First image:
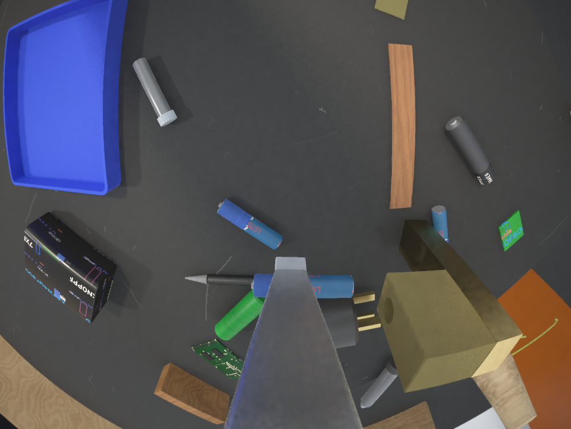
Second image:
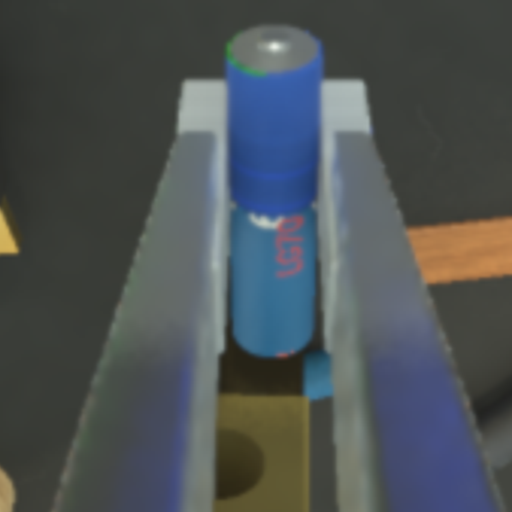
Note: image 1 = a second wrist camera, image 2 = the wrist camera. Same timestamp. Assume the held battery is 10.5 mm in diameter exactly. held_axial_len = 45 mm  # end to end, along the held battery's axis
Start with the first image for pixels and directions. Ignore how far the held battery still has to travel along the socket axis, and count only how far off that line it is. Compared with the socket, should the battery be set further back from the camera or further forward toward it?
Further forward
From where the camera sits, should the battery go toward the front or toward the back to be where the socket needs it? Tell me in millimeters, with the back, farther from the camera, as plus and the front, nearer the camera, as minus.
-2.8 mm
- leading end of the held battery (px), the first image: (351, 286)
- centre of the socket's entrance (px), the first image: (388, 310)
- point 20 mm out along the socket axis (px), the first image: (346, 312)
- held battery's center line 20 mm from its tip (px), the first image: (307, 286)
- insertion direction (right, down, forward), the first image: [1.00, 0.02, 0.00]
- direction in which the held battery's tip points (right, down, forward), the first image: [1.00, 0.02, 0.00]
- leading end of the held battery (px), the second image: (272, 329)
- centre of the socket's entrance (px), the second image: (219, 463)
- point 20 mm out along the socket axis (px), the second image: (214, 370)
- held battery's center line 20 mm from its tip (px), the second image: (273, 217)
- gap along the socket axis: 16.9 mm
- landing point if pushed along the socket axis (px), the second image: (272, 408)
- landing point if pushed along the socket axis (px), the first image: (385, 285)
